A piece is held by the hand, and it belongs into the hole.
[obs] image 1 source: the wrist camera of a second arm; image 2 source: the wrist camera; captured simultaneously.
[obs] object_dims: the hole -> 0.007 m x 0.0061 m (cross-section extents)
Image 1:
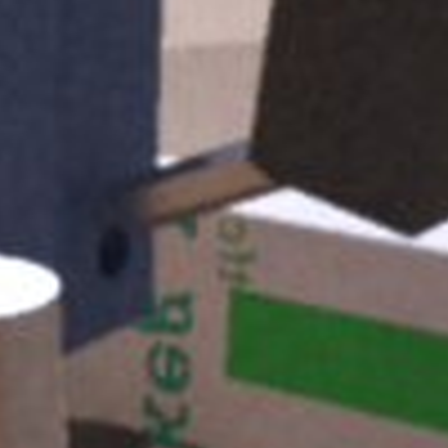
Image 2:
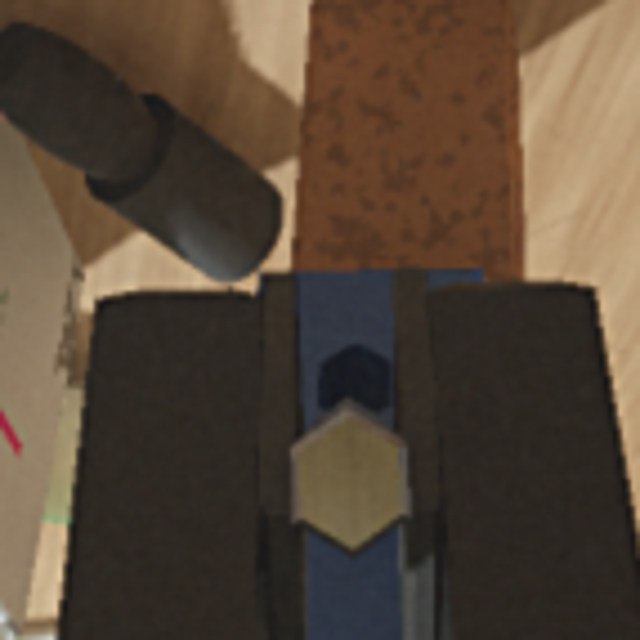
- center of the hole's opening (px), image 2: (354, 383)
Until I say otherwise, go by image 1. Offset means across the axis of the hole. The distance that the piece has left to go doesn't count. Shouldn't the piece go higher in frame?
No
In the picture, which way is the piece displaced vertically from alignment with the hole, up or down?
Up
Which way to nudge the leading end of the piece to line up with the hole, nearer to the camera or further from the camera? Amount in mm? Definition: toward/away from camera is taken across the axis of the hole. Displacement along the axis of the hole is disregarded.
further, 1.5 mm
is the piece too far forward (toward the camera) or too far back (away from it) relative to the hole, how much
too far forward, 1.5 mm
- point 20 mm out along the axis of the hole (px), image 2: (315, 264)
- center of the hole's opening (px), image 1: (114, 251)
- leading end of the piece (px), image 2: (349, 442)
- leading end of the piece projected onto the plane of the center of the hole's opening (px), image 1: (116, 206)
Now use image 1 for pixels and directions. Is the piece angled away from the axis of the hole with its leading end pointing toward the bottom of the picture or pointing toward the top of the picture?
down
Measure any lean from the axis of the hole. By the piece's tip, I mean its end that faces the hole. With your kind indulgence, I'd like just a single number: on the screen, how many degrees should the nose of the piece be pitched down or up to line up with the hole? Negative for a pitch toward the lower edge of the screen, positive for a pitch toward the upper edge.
+19°
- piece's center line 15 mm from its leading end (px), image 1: (224, 177)
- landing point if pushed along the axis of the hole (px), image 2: (351, 449)
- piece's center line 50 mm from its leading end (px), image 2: (350, 473)
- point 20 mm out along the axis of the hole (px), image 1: (274, 283)
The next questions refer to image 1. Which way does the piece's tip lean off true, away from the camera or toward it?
Away
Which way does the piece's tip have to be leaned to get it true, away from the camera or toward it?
Toward
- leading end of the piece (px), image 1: (125, 208)
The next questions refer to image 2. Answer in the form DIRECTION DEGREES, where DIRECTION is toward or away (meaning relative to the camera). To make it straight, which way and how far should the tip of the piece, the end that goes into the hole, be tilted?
toward 25
